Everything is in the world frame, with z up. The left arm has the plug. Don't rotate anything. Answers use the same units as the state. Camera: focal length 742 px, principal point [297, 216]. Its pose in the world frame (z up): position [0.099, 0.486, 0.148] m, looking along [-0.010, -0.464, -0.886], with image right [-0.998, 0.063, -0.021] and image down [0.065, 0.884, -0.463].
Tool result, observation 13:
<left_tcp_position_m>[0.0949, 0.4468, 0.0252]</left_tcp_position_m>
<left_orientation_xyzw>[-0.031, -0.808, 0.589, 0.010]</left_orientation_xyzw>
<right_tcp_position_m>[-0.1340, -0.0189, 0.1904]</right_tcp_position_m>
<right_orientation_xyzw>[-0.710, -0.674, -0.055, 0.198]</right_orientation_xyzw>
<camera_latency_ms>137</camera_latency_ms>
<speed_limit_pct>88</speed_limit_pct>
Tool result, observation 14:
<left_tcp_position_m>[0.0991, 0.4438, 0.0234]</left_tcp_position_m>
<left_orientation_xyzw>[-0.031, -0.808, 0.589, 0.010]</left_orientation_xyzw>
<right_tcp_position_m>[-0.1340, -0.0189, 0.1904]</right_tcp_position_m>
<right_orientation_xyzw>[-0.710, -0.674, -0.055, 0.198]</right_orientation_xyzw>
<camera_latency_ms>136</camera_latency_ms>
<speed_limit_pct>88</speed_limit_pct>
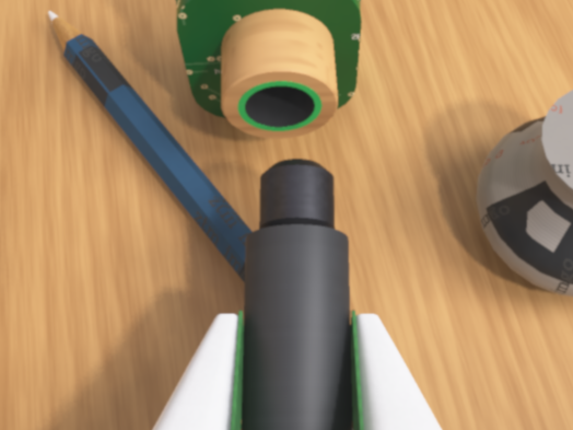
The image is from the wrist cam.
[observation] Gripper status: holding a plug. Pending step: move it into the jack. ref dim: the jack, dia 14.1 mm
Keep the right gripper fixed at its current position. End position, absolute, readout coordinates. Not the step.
[-0.1340, -0.0189, 0.1904]
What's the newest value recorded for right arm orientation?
[-0.710, -0.674, -0.055, 0.198]
